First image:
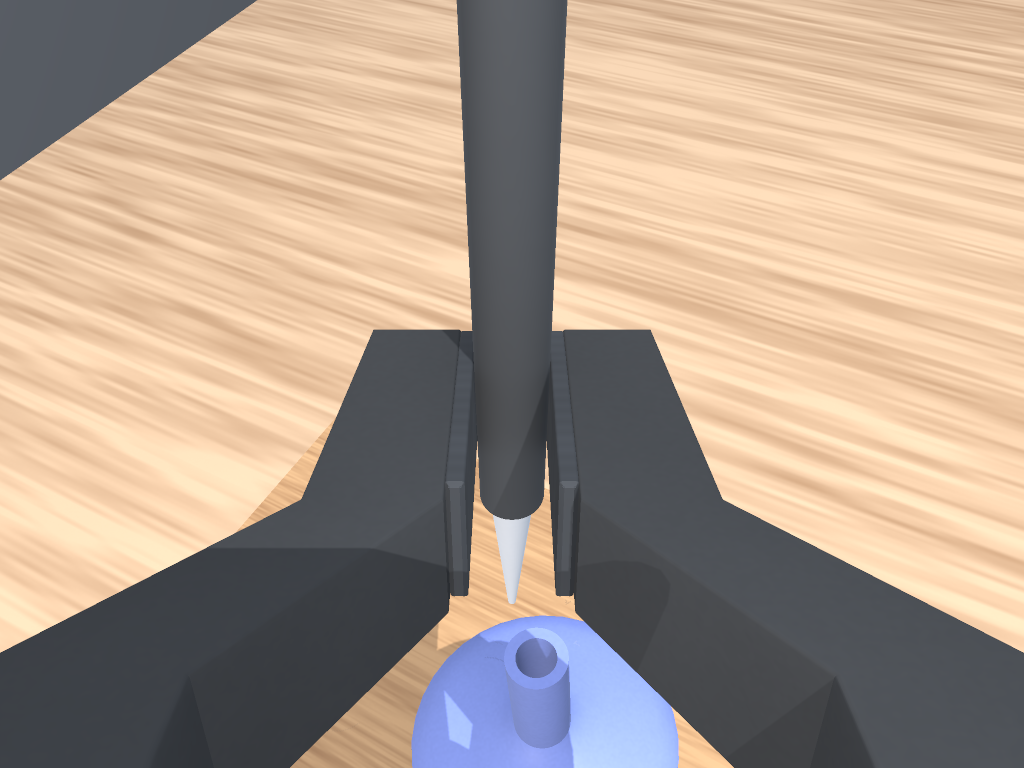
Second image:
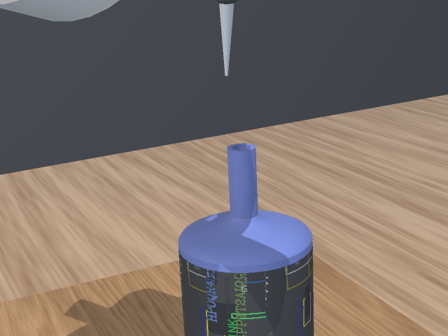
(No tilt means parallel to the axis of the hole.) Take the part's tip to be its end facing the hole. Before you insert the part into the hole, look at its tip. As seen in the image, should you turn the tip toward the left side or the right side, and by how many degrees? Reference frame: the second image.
The right side, 3 degrees
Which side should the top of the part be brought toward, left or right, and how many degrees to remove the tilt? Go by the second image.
Left, 3°
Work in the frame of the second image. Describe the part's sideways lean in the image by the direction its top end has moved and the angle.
Right, 3°
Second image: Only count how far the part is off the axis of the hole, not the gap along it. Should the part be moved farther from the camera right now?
Yes
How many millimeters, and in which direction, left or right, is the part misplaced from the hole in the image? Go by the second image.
5 mm, left
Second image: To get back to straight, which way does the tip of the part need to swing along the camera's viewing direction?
Toward the camera
